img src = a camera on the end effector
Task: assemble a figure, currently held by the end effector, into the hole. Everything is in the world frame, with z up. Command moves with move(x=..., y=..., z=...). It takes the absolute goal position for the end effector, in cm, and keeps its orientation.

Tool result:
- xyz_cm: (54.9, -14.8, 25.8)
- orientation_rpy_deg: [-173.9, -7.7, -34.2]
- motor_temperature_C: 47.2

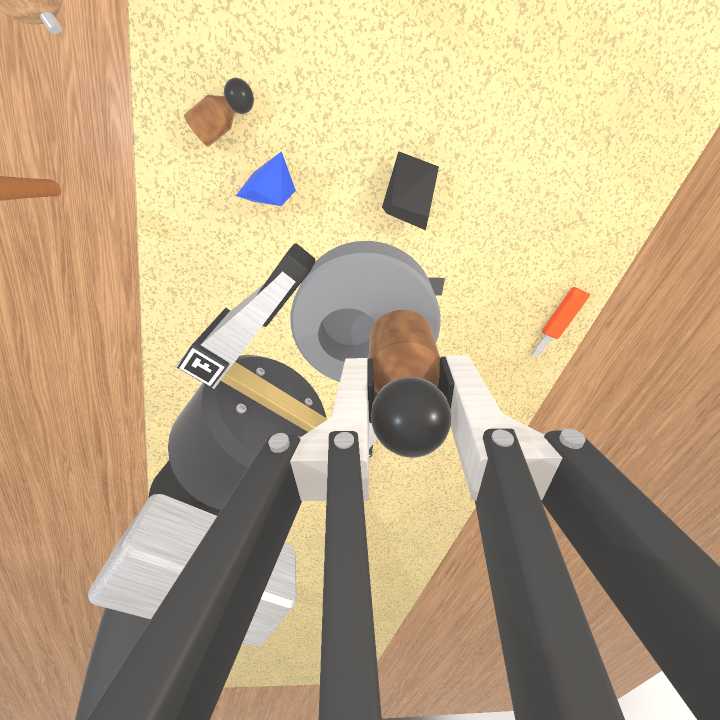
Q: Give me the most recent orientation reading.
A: [-173.9, -7.7, -34.2]
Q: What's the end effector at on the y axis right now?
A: -14.8 cm
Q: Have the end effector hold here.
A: move(x=54.9, y=-14.8, z=25.8)
